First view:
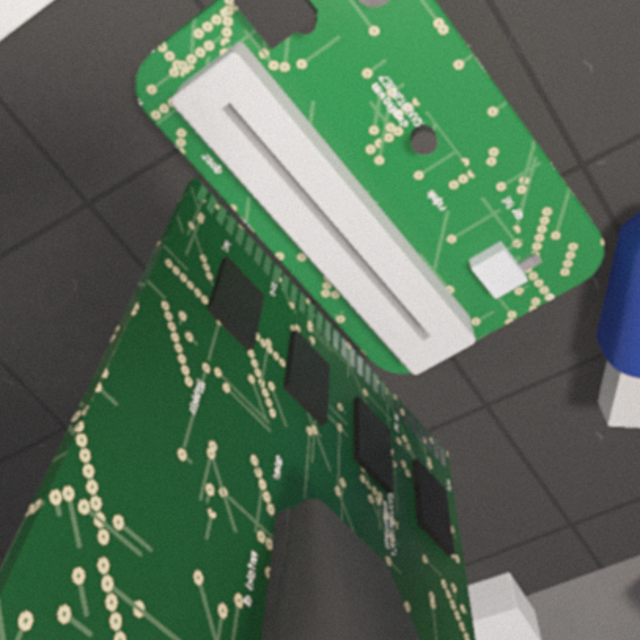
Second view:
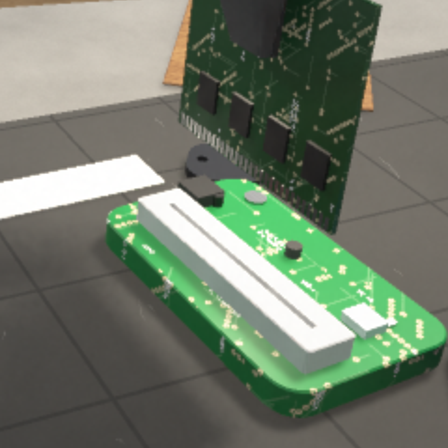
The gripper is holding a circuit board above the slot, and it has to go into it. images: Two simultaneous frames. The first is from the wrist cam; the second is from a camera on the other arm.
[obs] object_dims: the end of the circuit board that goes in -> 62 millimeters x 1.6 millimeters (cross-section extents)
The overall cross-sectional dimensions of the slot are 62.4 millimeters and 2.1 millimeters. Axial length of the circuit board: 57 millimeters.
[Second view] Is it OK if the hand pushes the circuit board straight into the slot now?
Yes. It's lined up and straight, so push it straight in.
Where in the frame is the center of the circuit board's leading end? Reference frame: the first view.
(328, 327)
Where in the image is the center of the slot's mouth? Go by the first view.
(332, 229)
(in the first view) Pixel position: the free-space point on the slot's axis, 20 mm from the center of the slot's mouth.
(329, 297)
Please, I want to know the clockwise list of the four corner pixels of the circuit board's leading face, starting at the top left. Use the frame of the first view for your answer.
(192, 187), (201, 181), (444, 447), (435, 451)
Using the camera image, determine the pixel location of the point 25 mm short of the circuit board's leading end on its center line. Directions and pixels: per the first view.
(320, 474)
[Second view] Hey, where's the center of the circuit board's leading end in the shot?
(249, 173)
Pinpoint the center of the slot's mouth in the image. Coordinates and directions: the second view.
(236, 260)
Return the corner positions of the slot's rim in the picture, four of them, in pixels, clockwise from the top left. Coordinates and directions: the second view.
(168, 205), (174, 203), (316, 325), (309, 327)
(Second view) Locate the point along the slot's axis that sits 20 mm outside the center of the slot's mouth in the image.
(246, 197)
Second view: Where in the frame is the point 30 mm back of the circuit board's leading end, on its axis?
(265, 67)
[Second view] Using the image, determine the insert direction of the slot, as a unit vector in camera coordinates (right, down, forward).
[-0.02, 0.88, 0.47]
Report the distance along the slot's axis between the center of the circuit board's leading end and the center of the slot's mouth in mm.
27 mm
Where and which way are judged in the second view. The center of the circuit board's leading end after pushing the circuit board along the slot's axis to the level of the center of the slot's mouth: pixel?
(236, 260)
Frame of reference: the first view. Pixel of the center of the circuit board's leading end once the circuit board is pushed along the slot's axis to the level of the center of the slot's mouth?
(333, 229)
